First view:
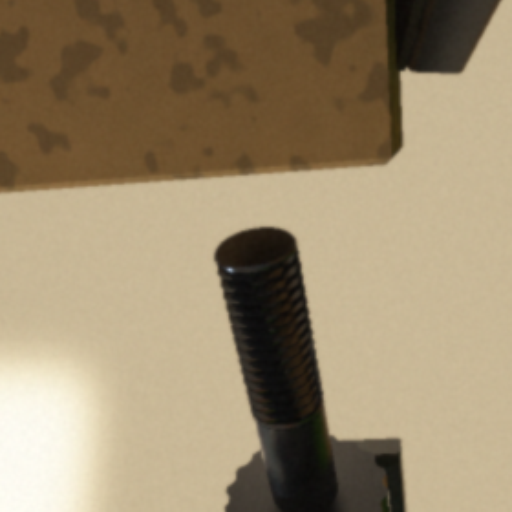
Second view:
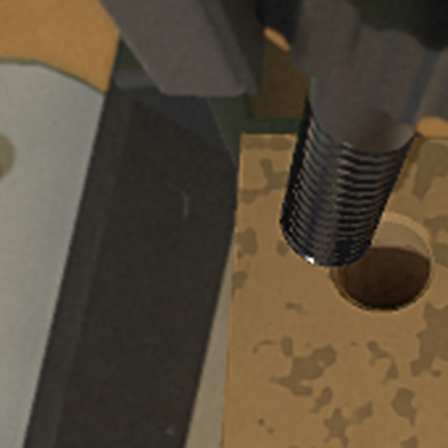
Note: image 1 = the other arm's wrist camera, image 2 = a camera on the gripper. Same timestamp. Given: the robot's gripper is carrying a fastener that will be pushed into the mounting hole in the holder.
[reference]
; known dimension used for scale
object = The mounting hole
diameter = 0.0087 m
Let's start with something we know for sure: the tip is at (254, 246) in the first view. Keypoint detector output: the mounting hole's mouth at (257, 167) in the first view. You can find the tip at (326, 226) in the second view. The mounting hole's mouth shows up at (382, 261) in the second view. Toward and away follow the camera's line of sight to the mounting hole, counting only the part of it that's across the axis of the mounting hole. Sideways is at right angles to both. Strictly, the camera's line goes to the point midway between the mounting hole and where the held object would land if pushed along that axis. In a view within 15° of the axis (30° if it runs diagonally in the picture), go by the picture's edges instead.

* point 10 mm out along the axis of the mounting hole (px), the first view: (267, 274)
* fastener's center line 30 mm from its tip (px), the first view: (302, 477)
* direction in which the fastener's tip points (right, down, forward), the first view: [-0.15, -0.77, -0.62]
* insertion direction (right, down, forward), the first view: [-0.08, -0.95, -0.31]
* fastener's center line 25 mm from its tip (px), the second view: (381, 50)
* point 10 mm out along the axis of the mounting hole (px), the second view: (361, 207)
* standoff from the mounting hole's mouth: 6.7 mm
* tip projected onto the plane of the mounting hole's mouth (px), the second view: (343, 262)
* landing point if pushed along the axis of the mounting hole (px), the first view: (247, 169)
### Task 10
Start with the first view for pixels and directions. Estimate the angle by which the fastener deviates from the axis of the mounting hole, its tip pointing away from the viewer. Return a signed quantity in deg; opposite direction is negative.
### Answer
-20
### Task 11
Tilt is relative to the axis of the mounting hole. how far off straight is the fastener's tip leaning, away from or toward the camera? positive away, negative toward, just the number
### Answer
-20°
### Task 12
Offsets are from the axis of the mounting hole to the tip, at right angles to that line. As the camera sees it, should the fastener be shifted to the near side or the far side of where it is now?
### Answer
the far side
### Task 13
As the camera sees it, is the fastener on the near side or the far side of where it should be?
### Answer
the near side
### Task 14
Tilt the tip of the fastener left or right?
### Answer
Right
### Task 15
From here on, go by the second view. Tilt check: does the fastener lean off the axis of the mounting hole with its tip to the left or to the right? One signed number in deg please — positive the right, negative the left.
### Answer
-19
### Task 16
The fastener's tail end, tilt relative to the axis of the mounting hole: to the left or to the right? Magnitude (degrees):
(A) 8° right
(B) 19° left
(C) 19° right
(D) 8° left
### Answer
C
